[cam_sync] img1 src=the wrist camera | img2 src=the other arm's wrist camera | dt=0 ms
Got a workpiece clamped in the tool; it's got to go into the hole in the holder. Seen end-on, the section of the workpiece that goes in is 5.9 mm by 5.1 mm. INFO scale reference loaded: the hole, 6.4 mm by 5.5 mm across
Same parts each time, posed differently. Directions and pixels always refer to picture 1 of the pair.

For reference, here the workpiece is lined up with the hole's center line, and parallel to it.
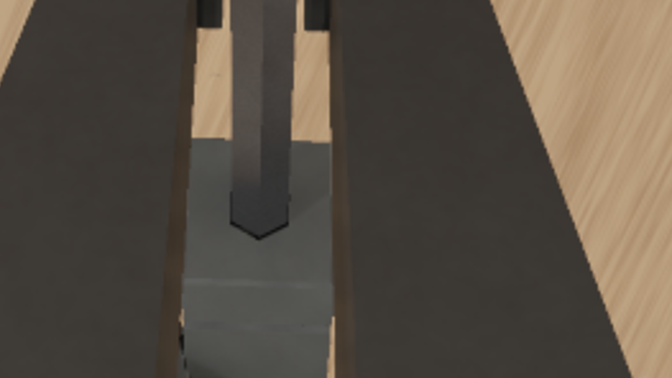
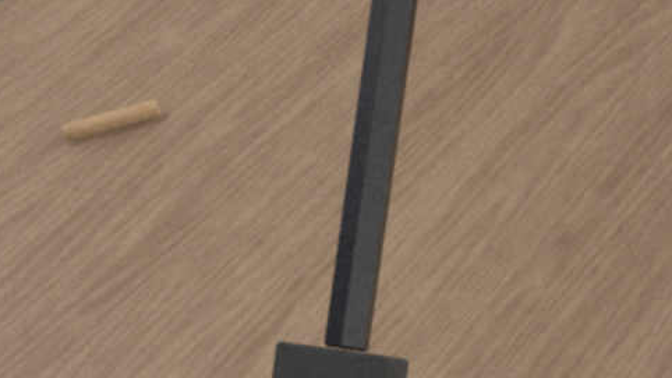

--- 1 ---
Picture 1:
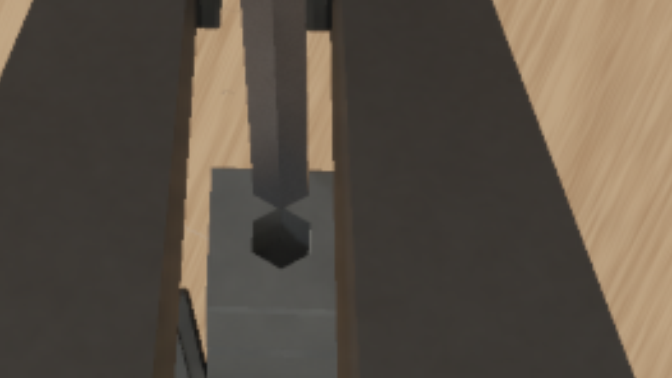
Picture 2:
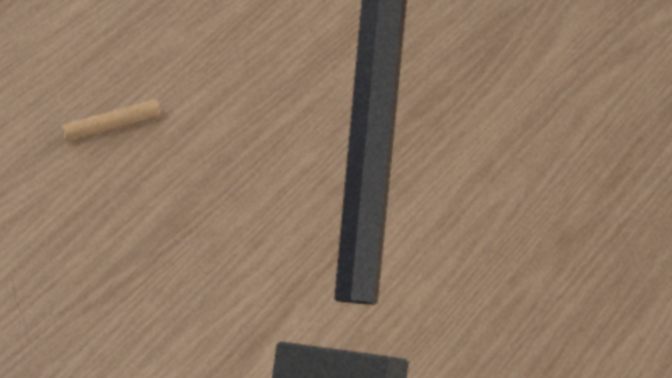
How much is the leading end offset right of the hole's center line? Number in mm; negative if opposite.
-0.2

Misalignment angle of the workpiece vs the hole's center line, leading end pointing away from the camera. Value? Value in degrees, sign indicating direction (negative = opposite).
3

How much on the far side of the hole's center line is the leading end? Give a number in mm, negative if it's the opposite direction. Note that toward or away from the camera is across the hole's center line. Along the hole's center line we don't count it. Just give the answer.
2.6
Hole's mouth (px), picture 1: [281, 237]

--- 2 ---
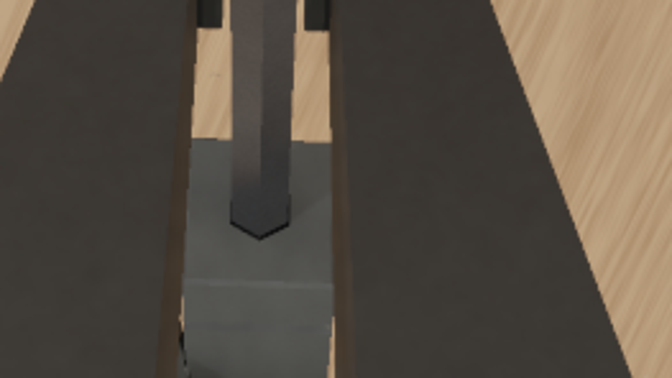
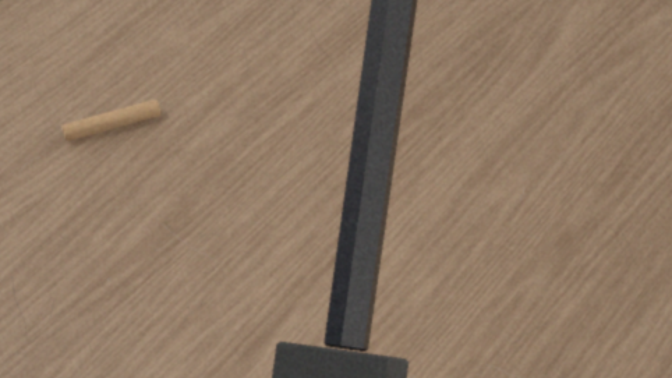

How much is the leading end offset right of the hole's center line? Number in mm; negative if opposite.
0.0

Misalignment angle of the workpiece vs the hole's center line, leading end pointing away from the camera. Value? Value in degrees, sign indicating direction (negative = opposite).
0

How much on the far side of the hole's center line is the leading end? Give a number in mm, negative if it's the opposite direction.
0.0
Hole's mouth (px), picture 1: [260, 209]

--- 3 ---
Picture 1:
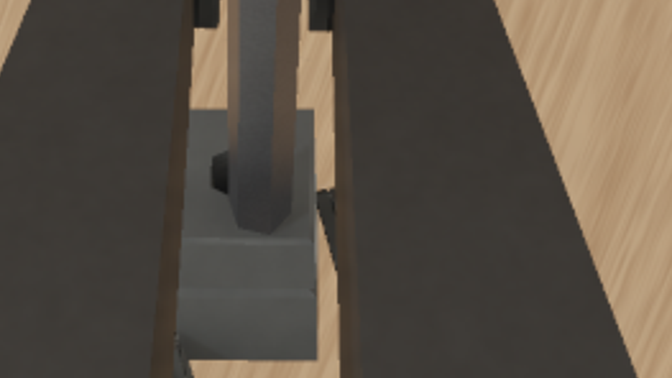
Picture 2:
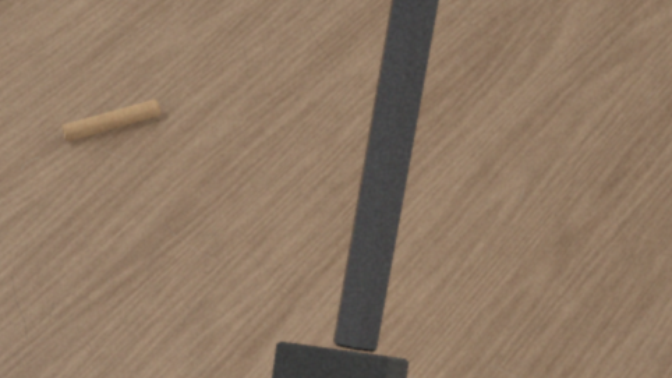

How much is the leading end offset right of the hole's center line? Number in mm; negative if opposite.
1.6

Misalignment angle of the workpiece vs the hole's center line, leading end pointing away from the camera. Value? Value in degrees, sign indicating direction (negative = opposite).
5

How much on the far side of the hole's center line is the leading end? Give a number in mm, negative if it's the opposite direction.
-4.2
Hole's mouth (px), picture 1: [240, 172]

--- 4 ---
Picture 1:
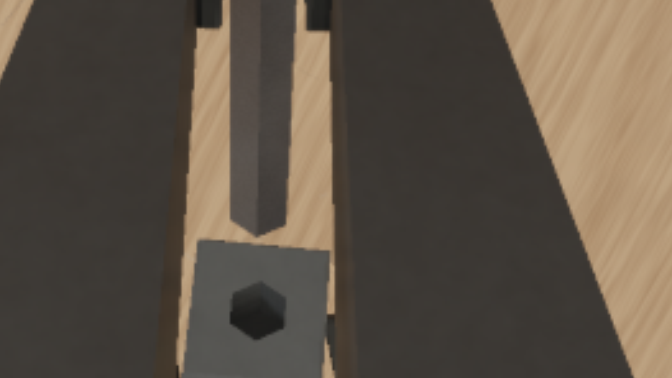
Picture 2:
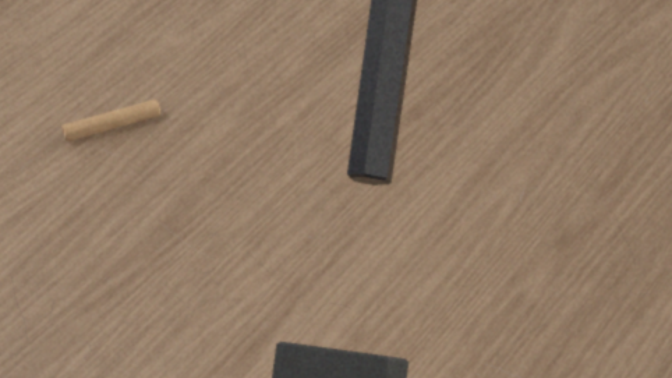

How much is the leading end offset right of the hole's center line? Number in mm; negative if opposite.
-0.1

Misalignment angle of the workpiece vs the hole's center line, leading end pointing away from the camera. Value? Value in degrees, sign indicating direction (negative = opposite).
0

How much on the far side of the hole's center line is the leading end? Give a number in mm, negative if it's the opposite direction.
0.0
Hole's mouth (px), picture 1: [258, 310]
